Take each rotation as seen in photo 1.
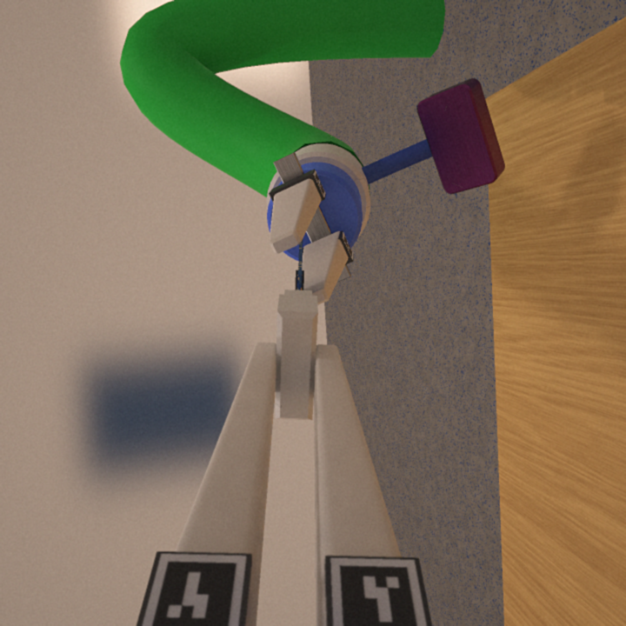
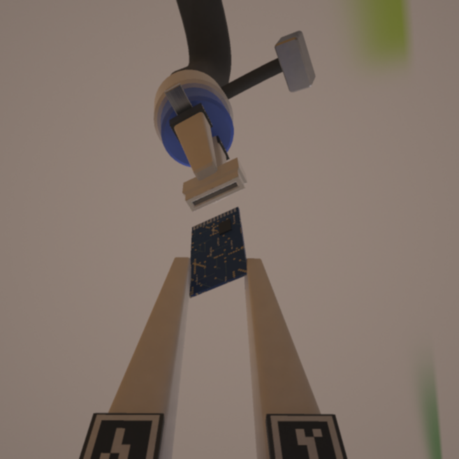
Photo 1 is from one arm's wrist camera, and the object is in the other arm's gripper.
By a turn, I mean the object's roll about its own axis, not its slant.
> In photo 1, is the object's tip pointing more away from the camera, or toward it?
toward
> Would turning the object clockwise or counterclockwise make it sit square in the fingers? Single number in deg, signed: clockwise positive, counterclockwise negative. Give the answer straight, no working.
-28
